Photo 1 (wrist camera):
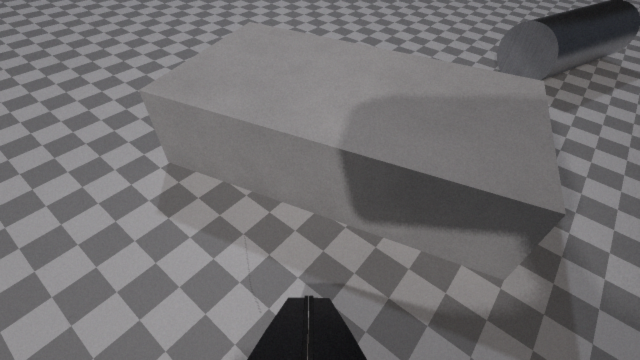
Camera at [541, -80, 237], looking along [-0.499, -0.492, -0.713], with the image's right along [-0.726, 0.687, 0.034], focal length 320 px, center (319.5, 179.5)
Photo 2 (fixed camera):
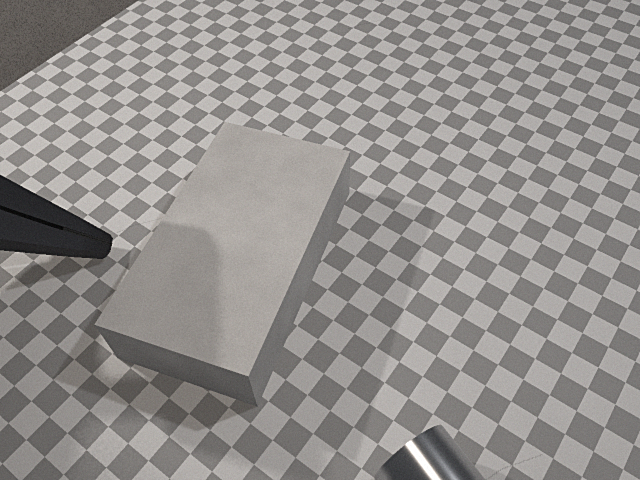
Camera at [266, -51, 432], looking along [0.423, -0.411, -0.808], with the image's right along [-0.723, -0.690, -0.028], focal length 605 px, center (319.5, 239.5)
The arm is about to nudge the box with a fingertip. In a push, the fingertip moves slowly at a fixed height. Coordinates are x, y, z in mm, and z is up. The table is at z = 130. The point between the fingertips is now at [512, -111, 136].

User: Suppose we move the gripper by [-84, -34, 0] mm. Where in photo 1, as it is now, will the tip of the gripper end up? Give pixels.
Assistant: [387, 145]

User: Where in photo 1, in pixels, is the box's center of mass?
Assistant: [349, 122]

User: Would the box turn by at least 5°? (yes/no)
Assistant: yes
